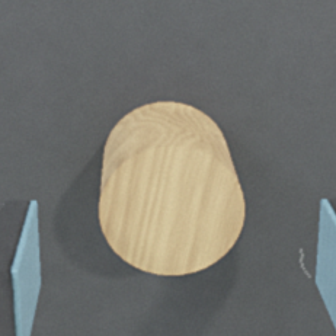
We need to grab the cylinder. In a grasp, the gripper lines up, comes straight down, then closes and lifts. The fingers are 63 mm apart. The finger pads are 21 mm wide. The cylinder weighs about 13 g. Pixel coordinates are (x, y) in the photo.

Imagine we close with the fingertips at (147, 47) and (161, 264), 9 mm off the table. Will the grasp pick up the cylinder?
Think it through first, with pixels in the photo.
Way in: clear.
The fingers overlap it by 14 mm from their tips.
Width at the pads: 34 mm
Once gripped, the pads press on it head-on.
Weight: about 13 g
Center of mass: (168, 184), 3 mm horizontally from the middle of where it's gripped
The pads can hold that.
Answer: Yes.
